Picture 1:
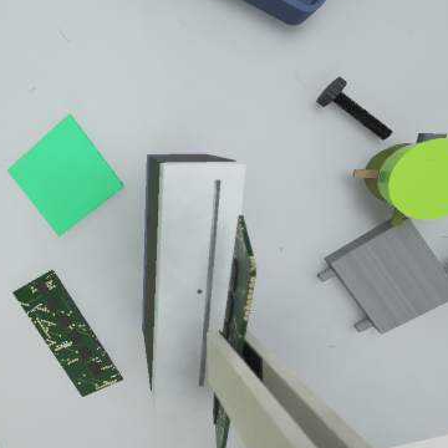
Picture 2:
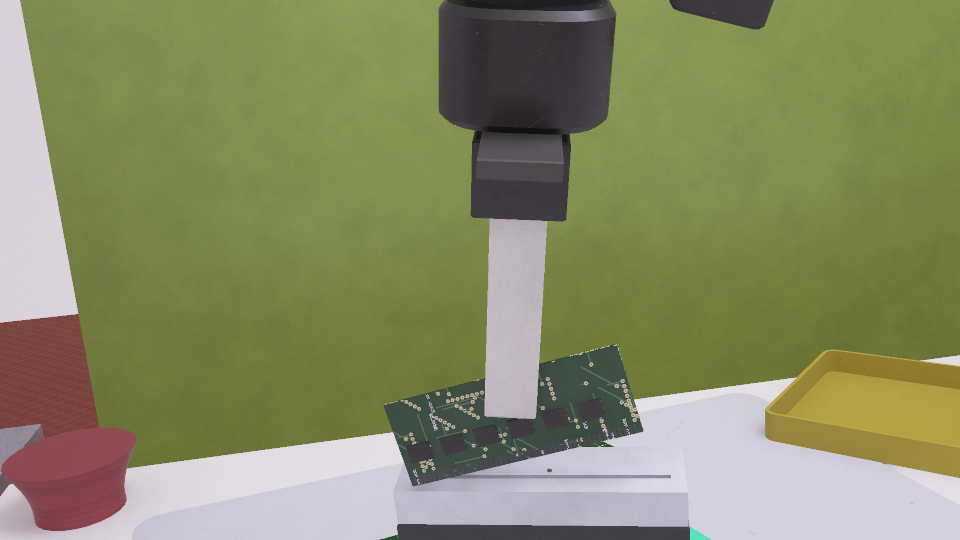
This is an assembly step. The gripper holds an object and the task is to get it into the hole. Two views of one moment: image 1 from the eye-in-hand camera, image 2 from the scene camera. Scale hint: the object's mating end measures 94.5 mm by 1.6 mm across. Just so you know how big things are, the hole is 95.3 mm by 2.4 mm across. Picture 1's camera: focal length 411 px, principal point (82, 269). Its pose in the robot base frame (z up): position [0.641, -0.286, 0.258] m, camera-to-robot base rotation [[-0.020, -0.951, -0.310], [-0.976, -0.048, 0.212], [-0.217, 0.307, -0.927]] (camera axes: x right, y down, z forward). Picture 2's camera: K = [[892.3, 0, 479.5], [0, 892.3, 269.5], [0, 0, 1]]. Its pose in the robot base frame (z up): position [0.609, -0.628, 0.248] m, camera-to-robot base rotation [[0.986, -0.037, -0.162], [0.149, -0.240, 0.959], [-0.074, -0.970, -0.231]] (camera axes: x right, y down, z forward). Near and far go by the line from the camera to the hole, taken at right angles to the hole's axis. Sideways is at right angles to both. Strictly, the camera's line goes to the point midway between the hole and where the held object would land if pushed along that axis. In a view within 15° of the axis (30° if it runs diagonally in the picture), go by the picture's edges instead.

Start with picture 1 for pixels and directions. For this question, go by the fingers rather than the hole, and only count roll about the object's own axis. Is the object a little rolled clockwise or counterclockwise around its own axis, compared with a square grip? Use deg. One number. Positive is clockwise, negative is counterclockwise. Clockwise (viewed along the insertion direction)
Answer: +1
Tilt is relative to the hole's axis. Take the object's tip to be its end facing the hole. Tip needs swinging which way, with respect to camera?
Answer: Away from the camera.
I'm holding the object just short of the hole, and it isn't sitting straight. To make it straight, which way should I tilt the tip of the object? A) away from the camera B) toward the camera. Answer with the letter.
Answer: A
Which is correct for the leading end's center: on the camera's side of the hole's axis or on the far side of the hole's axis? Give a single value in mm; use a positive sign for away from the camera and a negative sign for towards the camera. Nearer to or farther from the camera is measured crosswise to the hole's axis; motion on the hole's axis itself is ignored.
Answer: +9.7
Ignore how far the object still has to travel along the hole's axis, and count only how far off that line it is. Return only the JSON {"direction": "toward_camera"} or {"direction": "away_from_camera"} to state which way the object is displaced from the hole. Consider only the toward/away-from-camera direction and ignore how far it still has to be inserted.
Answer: {"direction": "away_from_camera"}
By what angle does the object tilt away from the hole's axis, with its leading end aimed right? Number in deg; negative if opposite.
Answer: +14
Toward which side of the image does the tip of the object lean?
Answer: Right
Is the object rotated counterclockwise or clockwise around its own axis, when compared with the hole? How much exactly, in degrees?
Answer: counterclockwise, 1°
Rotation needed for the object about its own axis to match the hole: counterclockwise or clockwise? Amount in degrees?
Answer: clockwise, 1°
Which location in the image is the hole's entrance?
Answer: (208, 291)
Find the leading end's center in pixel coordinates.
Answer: (226, 320)
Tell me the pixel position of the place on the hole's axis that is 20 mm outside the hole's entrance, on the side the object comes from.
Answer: (219, 310)
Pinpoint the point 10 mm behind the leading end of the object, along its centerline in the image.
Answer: (227, 336)
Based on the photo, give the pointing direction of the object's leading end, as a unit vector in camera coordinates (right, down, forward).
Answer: [0.21, -0.53, 0.82]
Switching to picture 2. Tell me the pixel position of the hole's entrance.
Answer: (548, 476)
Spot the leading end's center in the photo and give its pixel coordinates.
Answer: (525, 459)
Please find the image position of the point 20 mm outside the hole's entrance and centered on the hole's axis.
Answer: (545, 433)
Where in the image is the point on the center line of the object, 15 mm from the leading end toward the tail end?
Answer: (513, 424)
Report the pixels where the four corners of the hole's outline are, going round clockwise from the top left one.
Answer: (436, 474), (666, 474), (666, 478), (435, 478)
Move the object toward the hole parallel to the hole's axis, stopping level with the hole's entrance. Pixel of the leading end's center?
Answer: (527, 484)
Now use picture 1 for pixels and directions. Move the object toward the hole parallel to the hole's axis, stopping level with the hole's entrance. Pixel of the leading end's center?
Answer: (219, 309)
